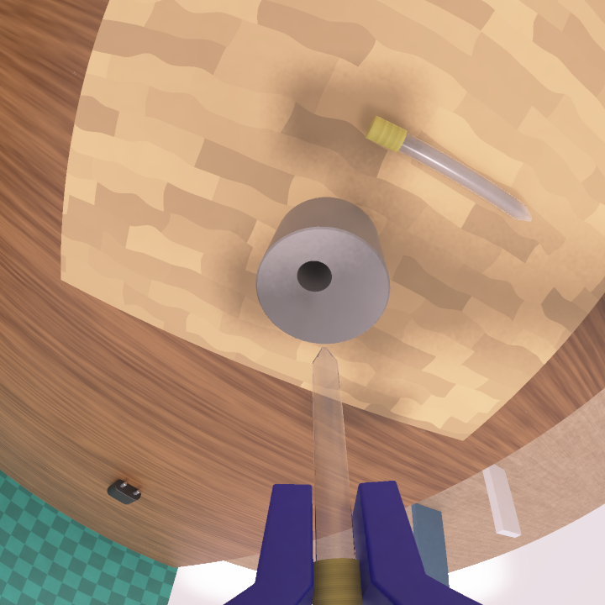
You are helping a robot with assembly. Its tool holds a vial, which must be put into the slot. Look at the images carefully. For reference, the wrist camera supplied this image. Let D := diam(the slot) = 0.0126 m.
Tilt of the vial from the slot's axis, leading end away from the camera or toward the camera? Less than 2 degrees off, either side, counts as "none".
none

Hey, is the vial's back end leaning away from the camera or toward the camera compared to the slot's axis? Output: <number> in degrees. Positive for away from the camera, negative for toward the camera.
1

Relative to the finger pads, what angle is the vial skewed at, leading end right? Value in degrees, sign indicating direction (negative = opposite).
0

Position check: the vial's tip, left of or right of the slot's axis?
Right

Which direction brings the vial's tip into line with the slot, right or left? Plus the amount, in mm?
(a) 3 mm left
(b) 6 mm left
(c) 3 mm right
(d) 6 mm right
b

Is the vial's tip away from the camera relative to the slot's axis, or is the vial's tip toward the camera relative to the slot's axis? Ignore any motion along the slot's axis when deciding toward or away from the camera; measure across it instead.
Away

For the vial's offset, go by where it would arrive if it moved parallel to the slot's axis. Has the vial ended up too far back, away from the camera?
Yes

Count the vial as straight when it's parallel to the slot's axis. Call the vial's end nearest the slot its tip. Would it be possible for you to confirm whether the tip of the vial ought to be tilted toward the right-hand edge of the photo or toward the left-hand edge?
It ought to be tilted toward the right-hand edge.

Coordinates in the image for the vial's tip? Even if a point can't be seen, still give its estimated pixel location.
(324, 349)

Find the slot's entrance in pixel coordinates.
(314, 276)

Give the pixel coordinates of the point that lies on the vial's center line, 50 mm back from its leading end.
(331, 477)

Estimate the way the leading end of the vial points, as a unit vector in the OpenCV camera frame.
[0.00, -0.55, 0.83]

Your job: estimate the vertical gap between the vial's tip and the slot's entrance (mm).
15 mm

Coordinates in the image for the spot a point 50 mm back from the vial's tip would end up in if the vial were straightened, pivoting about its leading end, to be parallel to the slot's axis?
(312, 474)

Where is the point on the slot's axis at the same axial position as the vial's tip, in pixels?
(310, 298)

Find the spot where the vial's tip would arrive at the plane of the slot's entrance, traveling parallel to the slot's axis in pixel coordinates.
(326, 324)
